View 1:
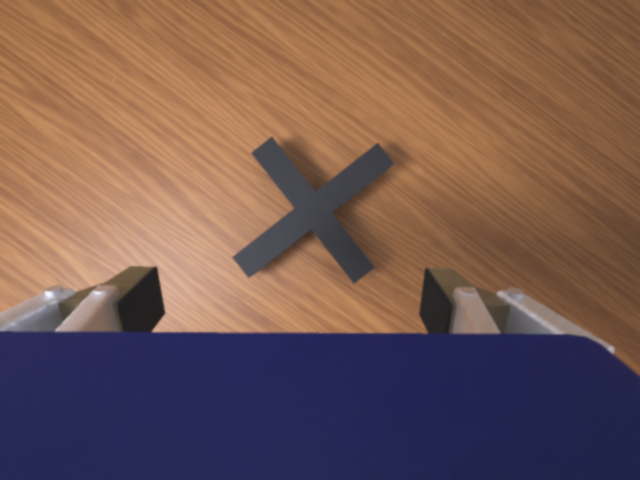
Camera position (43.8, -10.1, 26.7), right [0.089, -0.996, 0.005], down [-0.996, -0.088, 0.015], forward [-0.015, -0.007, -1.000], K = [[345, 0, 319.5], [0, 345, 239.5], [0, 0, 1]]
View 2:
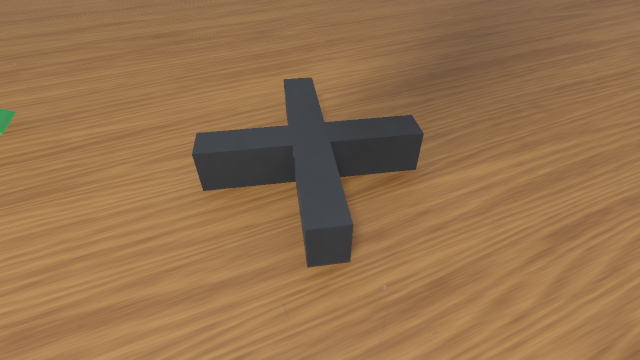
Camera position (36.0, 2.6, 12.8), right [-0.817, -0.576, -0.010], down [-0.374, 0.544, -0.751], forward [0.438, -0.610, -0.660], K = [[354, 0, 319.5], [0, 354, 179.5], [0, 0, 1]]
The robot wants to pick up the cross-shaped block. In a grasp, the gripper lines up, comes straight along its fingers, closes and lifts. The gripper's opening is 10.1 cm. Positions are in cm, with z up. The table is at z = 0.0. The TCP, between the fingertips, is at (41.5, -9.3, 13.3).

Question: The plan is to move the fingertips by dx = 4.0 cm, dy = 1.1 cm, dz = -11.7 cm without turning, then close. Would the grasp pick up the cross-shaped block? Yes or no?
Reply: Yes

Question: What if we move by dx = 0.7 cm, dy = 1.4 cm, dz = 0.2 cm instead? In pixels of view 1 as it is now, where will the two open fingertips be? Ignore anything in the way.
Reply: (122, 269) and (388, 271)

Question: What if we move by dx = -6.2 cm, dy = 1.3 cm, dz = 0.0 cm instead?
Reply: (116, 445) and (374, 446)

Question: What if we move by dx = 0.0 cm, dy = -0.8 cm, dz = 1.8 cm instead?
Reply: (162, 301) and (462, 302)

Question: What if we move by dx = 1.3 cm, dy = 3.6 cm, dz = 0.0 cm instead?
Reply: (71, 248) and (332, 249)
